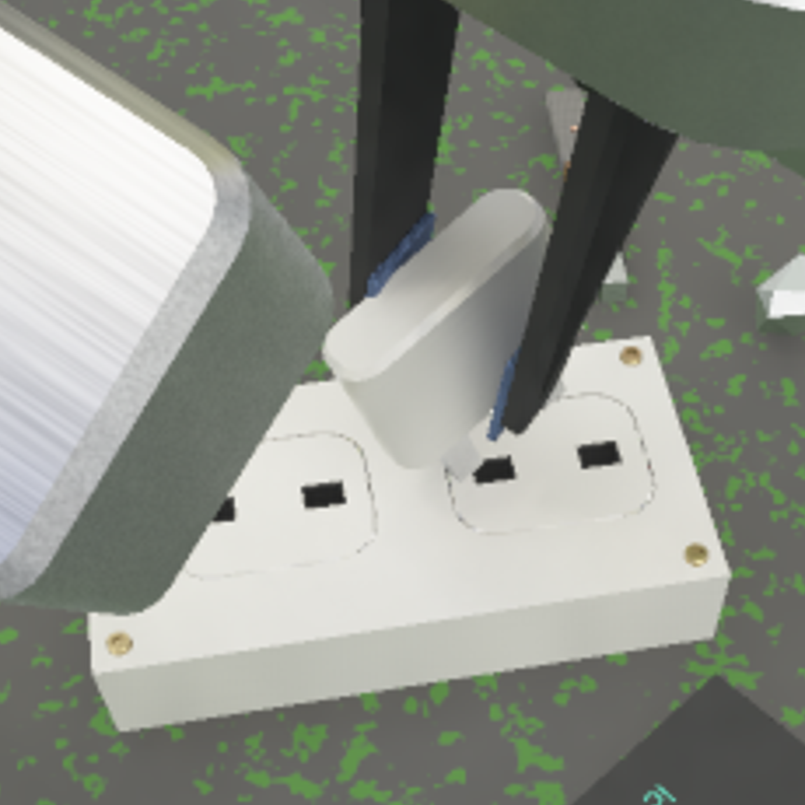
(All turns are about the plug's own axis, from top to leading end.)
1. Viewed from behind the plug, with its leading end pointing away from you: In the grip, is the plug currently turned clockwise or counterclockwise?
clockwise
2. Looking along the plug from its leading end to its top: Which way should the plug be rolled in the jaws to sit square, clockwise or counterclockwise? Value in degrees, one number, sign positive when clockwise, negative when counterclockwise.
17
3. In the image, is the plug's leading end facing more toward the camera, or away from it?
away
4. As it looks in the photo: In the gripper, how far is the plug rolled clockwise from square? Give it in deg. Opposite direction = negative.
17
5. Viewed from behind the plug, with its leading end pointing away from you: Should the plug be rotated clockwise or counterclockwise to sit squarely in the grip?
counterclockwise
